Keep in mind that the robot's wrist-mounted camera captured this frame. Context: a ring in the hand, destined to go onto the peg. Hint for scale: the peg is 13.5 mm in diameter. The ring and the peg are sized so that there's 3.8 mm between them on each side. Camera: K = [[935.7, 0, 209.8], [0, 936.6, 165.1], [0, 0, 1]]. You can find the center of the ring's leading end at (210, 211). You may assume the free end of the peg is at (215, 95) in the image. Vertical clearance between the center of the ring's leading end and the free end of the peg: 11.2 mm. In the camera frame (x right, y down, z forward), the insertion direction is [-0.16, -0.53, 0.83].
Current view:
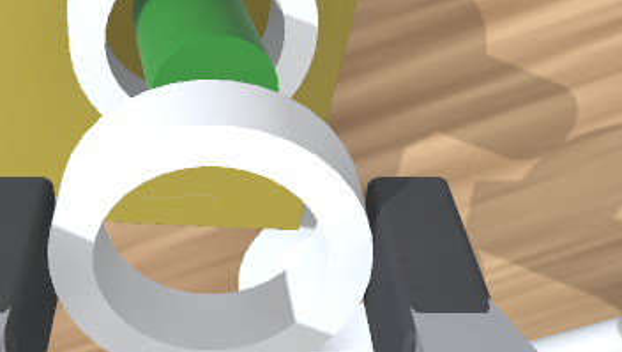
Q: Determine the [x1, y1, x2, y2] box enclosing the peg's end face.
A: [150, 35, 278, 150]
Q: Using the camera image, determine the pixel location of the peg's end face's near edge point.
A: (198, 39)
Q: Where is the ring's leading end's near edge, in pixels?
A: (169, 82)
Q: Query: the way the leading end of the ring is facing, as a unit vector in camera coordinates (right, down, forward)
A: [0.00, -0.55, 0.84]
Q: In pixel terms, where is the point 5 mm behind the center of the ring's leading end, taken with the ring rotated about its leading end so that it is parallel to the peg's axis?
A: (218, 241)
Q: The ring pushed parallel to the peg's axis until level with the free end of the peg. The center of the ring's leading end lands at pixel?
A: (193, 151)
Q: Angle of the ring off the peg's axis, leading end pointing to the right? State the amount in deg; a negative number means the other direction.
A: 9
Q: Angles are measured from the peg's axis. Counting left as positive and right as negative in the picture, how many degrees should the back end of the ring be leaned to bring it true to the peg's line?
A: -9°
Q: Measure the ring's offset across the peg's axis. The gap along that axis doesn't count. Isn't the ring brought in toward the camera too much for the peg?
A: No
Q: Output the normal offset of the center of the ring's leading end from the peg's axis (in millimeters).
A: 7
